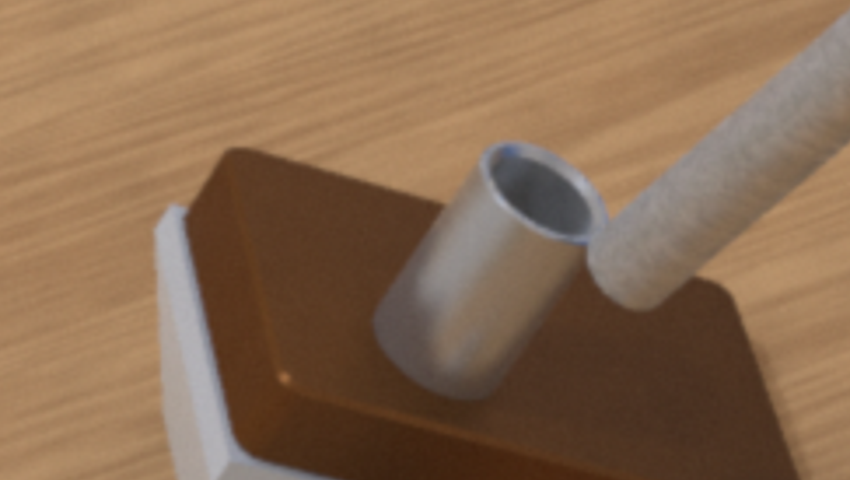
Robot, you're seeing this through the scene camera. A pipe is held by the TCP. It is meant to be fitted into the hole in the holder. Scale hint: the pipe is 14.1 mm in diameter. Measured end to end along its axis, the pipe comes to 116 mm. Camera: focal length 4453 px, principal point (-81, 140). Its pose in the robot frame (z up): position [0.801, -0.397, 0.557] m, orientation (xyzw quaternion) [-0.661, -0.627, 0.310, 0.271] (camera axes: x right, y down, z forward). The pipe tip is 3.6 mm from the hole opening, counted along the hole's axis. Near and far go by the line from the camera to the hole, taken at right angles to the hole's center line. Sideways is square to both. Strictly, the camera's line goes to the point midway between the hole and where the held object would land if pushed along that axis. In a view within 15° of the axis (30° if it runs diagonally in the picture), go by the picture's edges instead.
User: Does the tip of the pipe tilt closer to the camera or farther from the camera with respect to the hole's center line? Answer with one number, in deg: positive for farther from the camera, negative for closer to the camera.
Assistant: 11.7

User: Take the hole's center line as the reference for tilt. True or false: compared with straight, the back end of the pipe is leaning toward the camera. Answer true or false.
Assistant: true

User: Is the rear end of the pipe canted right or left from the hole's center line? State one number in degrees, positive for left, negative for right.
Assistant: -9.8

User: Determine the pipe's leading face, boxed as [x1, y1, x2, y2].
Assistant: [587, 228, 665, 310]

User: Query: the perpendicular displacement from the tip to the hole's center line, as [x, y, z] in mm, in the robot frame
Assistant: [-18.3, -8.0, 3.5]

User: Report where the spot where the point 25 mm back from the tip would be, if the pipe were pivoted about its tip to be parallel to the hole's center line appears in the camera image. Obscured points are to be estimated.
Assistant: (712, 150)

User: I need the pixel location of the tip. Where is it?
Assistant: (626, 269)

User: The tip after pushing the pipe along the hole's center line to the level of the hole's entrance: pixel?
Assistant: (614, 286)

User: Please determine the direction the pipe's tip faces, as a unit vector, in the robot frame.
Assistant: [-0.22, -0.51, -0.83]

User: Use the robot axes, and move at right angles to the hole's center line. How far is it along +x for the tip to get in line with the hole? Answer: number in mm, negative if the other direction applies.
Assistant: -18.3

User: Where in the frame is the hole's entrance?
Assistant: (546, 190)

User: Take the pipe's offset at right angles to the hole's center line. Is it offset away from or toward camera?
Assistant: Toward

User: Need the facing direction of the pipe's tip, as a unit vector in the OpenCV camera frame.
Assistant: [-0.46, 0.51, 0.73]

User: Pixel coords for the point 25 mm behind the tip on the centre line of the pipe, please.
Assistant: (724, 184)

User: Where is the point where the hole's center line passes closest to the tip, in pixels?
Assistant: (557, 174)
